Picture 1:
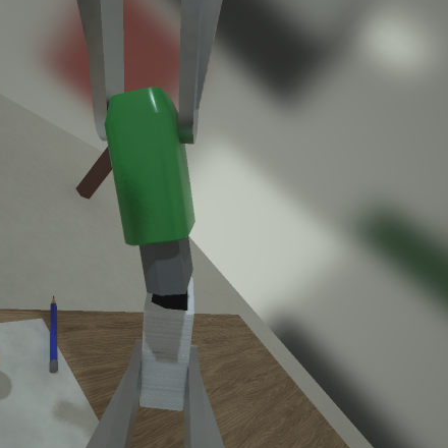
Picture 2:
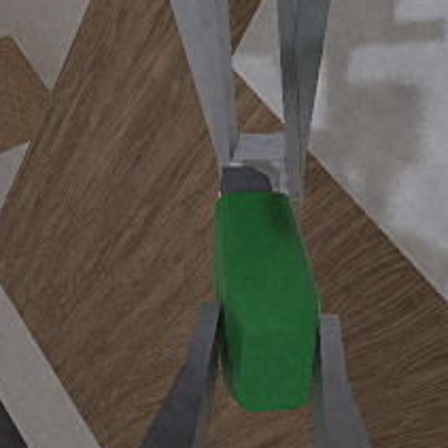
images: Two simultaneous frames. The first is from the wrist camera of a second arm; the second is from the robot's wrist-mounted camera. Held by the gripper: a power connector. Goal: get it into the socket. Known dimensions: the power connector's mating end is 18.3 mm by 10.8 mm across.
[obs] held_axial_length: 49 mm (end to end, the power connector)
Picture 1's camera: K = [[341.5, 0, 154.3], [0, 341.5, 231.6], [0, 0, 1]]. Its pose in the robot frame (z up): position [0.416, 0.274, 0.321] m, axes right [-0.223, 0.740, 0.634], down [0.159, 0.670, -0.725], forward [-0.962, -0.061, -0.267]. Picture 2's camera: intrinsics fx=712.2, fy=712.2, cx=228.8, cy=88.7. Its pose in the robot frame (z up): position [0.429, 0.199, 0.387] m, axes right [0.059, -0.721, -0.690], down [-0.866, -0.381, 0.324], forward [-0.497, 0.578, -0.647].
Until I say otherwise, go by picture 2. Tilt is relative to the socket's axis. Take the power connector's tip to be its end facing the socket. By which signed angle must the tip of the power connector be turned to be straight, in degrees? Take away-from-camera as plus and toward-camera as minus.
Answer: +7°
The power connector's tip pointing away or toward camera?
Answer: toward
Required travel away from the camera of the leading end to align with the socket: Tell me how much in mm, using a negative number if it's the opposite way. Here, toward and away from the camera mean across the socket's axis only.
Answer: 14.2
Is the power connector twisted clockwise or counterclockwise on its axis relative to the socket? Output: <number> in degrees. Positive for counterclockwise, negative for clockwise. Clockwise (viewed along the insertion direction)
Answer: -6
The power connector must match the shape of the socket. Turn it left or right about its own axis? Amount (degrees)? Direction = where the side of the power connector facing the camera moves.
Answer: left, 6°
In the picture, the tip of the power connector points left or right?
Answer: left
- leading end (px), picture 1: [170, 282]
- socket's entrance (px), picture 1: [170, 292]
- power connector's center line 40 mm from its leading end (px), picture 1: [148, 135]
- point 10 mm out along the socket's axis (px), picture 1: [172, 265]
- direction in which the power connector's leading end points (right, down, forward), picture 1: [0.15, 0.97, 0.19]
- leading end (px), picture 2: [243, 199]
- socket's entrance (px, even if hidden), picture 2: [252, 231]
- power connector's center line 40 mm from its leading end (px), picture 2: [268, 330]
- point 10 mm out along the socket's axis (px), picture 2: [247, 251]
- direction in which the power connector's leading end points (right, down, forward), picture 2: [-0.09, -0.45, 0.89]
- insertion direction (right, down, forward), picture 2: [0.14, -0.29, 0.95]
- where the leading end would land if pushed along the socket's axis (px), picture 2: [249, 177]
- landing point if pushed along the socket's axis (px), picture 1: [167, 319]
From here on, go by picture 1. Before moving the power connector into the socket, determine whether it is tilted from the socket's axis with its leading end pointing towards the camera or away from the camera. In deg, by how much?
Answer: towards, 11°
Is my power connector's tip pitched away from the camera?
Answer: No.
